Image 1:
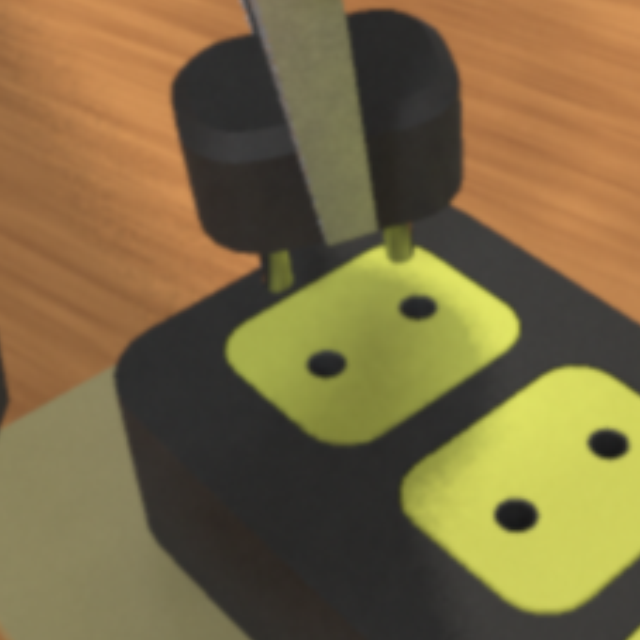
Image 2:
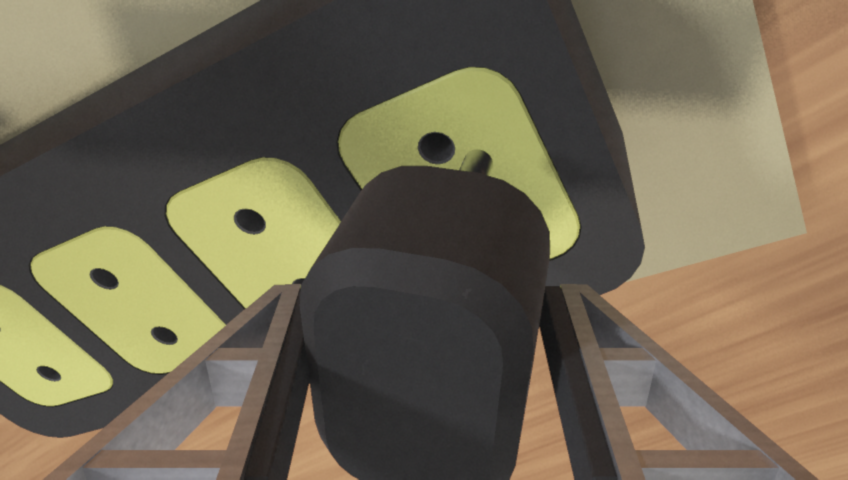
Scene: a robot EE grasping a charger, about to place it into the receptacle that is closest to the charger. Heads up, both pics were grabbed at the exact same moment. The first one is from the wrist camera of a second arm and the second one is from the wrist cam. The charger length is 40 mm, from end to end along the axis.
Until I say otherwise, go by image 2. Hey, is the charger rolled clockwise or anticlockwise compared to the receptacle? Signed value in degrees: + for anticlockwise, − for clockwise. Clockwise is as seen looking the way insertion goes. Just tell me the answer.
-28
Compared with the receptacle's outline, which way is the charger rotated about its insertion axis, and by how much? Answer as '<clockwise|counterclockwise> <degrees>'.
clockwise 28
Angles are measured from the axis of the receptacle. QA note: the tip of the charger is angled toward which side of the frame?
Right
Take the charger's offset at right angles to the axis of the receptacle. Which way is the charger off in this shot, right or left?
It's off to the right.
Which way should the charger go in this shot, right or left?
It should go left.
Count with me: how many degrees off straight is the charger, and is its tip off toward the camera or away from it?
4 degrees, away from the camera.
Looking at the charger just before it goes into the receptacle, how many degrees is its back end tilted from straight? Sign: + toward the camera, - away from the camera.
+4°
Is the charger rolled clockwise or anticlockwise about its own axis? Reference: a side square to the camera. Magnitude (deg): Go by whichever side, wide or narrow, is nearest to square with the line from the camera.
anticlockwise, 13°
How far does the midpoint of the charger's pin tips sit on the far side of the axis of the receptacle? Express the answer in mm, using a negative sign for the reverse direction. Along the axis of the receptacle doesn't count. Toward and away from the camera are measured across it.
-4
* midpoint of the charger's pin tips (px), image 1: (339, 269)
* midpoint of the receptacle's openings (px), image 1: (373, 335)
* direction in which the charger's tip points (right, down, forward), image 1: [0.08, 0.68, 0.73]
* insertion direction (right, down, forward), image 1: [0.04, 0.78, 0.63]
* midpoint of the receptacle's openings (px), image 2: (461, 191)
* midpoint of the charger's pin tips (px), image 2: (475, 214)
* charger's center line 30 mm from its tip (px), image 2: (427, 346)
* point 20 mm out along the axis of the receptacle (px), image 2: (450, 267)
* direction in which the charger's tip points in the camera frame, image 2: [0.25, -0.56, 0.79]
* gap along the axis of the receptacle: 12 mm
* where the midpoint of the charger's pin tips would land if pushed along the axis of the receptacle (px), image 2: (480, 172)
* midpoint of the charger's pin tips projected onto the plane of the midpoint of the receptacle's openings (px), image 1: (342, 326)
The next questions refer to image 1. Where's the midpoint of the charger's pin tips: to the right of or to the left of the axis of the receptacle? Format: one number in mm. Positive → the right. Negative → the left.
-5
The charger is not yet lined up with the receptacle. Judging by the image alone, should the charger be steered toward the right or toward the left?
Toward the right
